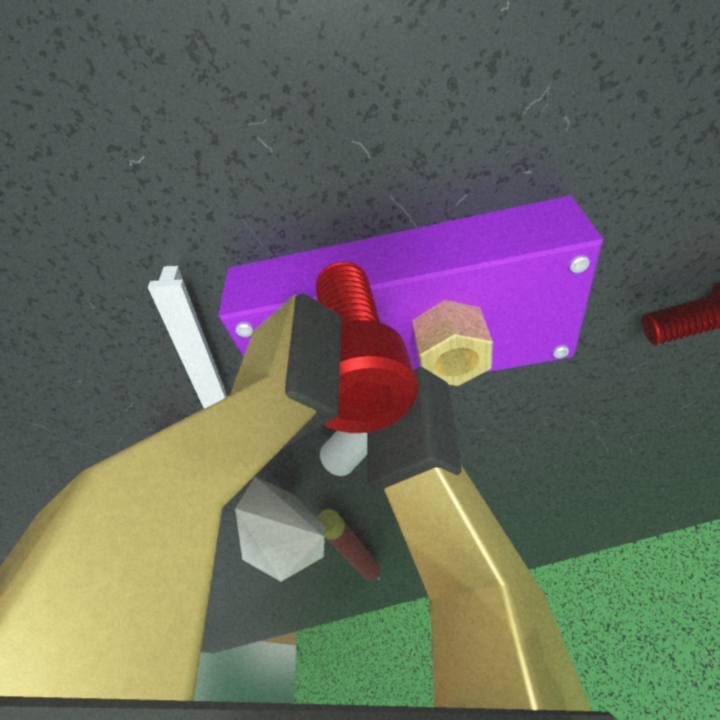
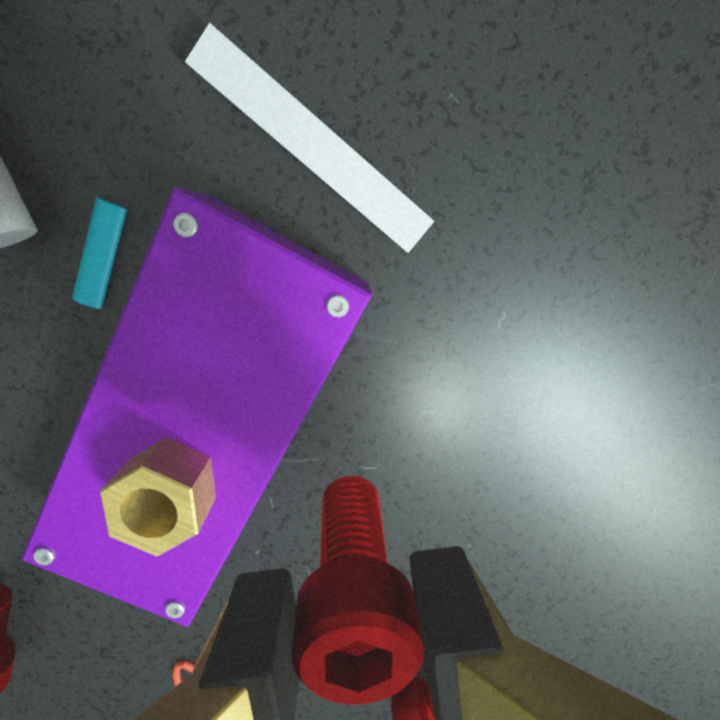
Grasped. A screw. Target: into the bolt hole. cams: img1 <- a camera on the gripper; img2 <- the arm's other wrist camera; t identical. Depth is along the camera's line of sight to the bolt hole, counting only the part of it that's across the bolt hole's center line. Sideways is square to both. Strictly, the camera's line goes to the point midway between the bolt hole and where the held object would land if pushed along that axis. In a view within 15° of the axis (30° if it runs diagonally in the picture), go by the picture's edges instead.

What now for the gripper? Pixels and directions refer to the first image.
Tilt the screw's rear end 5° left and 5° to the far side, pivoting on its tip. Shift the screw 23.7 mm right and 36.1 mm to the far side. Then slide it straight in.
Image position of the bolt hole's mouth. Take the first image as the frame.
[456, 362]
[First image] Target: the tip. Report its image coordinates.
[341, 283]
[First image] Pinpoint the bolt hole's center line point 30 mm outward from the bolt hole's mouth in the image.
[484, 461]
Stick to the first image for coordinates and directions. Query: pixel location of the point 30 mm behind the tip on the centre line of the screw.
[360, 381]
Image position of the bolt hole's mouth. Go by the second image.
[148, 513]
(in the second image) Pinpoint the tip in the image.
[350, 497]
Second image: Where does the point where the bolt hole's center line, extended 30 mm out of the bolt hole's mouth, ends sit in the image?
[61, 637]
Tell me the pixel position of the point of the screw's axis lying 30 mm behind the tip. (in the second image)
[356, 633]
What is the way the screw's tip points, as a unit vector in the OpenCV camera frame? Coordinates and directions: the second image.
[-0.04, -0.37, 0.93]
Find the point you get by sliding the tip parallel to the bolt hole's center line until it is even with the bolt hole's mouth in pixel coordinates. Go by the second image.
[350, 495]
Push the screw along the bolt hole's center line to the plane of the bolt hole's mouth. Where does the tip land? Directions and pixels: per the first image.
[341, 281]
